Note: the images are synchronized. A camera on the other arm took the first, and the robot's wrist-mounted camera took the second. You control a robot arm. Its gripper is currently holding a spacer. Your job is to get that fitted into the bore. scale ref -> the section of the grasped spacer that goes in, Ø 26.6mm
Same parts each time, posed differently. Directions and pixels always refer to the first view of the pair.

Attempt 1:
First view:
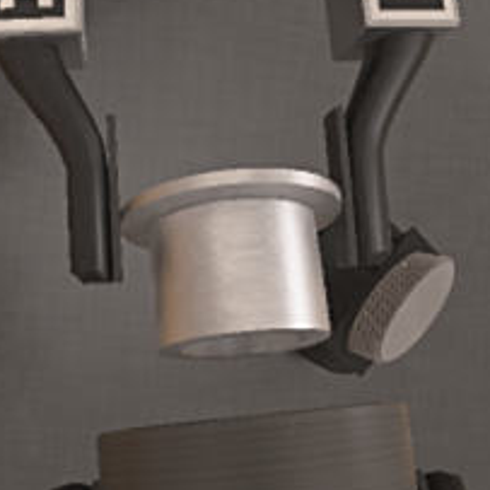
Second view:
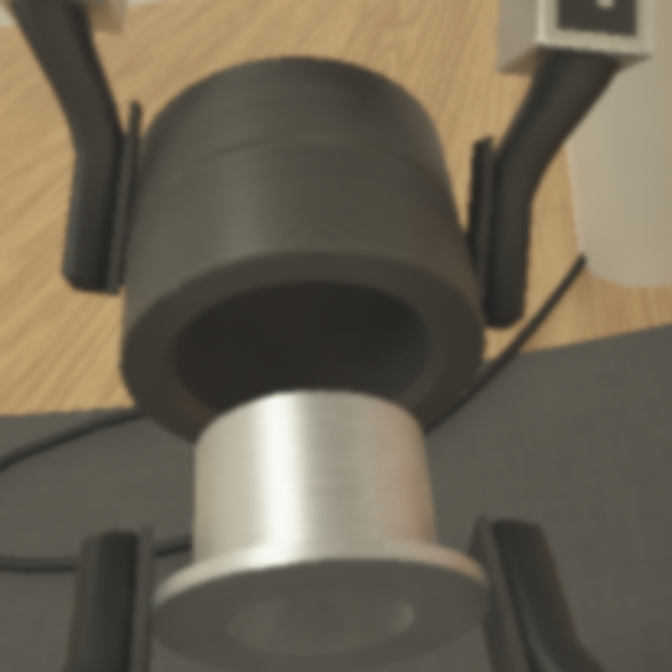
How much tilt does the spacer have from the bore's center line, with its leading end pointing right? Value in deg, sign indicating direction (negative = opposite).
0.0

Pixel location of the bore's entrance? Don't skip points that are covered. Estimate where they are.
(251, 424)

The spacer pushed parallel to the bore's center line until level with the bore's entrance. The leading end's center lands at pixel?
(251, 424)

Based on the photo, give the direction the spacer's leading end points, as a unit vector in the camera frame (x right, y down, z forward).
[0.08, 0.88, -0.46]

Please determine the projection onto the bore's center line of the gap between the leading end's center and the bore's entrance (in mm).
12.2 mm

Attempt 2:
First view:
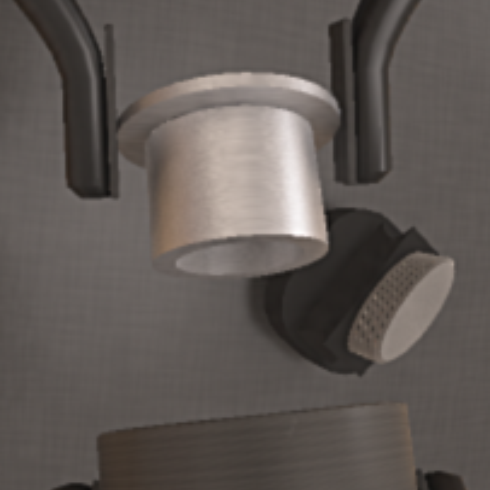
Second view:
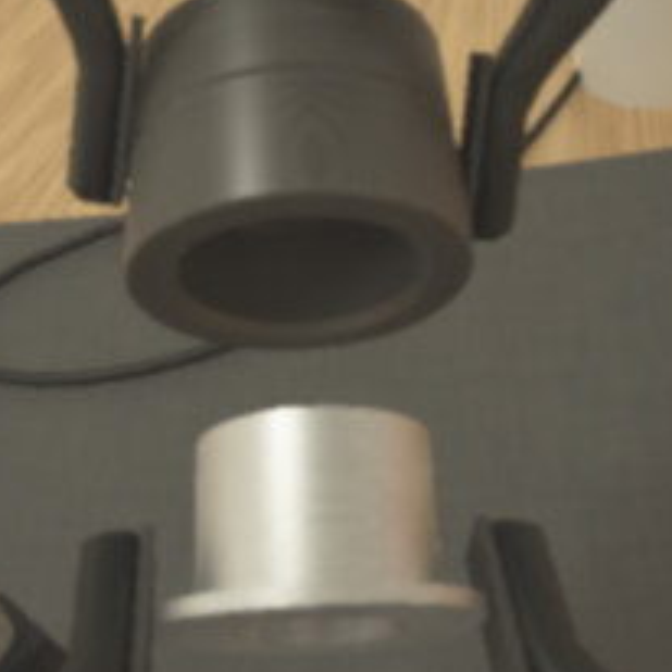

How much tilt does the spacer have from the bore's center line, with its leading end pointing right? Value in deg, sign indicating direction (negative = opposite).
-0.7

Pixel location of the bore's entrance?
(251, 424)

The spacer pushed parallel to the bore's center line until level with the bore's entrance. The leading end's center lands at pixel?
(257, 421)

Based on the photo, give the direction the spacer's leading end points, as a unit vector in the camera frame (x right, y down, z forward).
[0.07, 0.90, -0.44]

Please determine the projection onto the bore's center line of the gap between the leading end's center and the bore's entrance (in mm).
24.5 mm

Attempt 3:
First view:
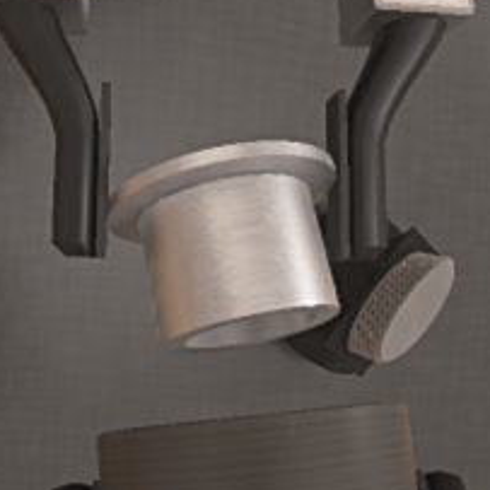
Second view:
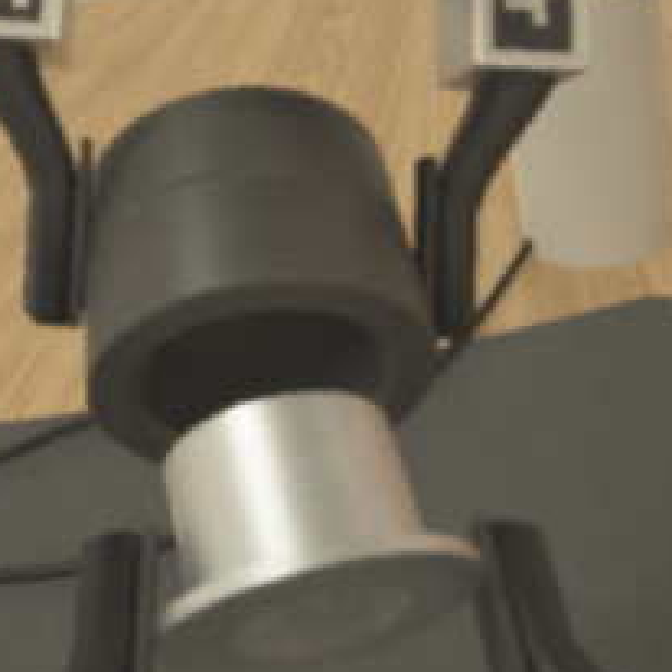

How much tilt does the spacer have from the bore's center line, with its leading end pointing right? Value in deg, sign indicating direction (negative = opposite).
6.1

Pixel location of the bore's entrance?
(251, 424)

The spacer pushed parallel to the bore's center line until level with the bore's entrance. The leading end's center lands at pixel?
(259, 421)

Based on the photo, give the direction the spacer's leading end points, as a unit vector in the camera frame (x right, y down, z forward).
[0.18, 0.87, -0.46]

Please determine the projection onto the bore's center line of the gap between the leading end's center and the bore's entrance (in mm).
13.2 mm

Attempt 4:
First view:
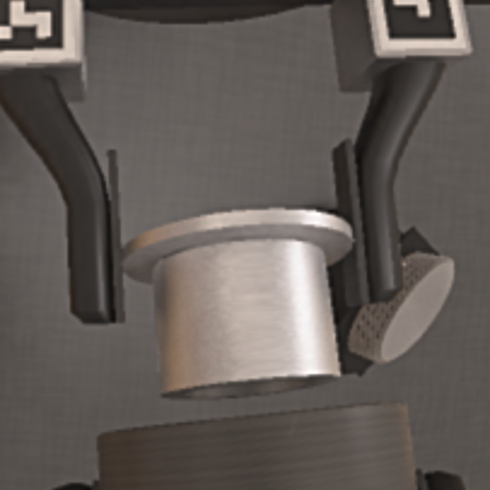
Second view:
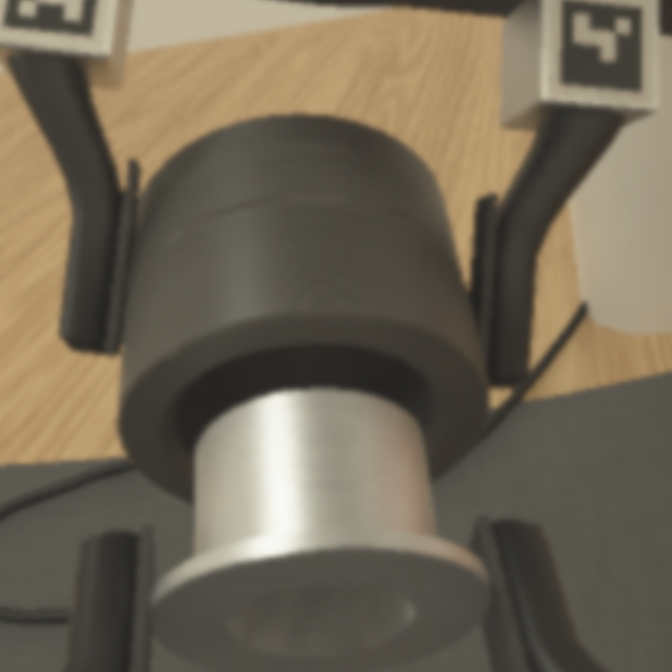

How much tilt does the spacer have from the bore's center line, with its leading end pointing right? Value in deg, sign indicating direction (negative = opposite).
-0.1

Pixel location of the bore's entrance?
(251, 424)

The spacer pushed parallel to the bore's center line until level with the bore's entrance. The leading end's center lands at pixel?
(254, 423)

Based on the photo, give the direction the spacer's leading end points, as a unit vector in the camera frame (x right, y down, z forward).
[0.07, 0.88, -0.46]

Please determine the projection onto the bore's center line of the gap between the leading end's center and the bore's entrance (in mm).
5.2 mm

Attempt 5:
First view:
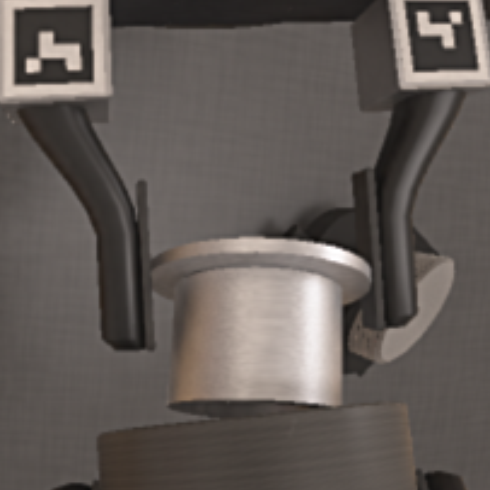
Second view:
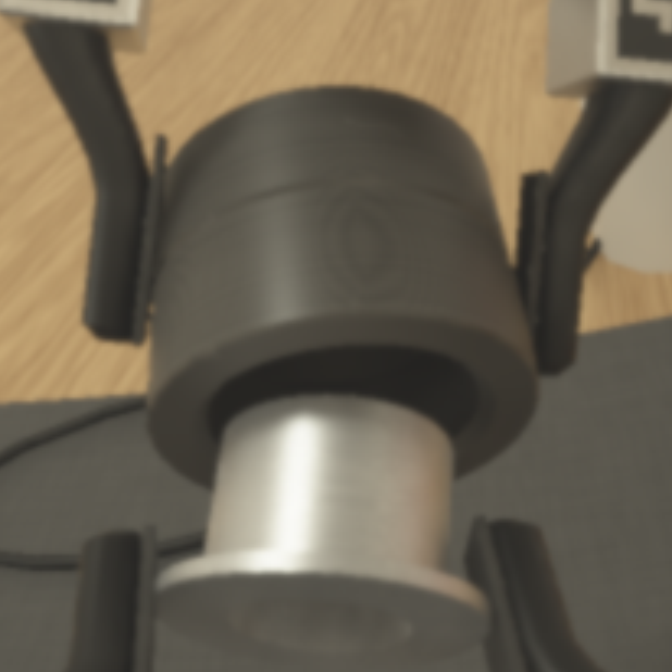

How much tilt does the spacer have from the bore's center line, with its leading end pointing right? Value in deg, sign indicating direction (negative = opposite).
-7.9

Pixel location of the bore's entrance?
(251, 424)

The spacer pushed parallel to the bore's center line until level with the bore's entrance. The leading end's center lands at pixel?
(255, 424)

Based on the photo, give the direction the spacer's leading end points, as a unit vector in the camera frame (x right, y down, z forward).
[-0.07, 0.86, -0.50]

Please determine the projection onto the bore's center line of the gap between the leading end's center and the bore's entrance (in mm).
2.1 mm
